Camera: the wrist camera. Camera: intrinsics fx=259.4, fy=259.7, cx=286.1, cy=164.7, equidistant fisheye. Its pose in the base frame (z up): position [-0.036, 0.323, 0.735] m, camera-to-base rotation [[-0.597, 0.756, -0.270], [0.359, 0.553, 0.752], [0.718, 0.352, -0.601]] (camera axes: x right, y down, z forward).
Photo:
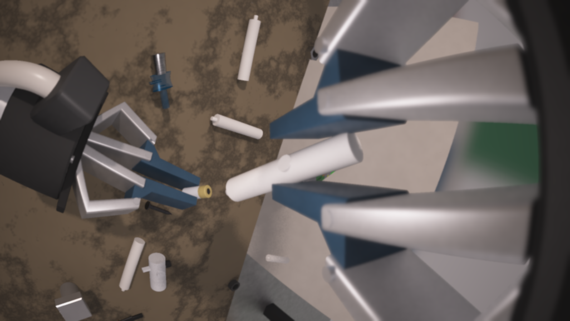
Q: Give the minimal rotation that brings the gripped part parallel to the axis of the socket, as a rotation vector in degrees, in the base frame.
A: [-17, -3, -13]
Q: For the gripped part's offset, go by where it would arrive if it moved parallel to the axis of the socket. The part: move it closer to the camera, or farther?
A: Farther
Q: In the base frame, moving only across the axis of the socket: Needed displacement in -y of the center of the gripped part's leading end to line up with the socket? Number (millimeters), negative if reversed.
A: -40.3
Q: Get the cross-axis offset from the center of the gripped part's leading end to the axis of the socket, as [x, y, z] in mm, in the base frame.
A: [-21.8, 40.3, -18.4]
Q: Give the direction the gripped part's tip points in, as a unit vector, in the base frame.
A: [0.52, 0.32, -0.79]
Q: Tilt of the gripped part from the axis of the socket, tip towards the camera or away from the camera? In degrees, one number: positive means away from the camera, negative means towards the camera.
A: 20
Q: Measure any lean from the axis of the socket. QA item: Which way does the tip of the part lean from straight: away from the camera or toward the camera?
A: The tip leans 20° away from the camera.
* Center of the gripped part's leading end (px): (228, 192)
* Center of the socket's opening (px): (208, 191)
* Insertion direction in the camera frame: [-0.95, 0.14, 0.29]
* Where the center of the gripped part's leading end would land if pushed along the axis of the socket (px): (166, 198)
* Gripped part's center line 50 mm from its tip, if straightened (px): (319, 180)
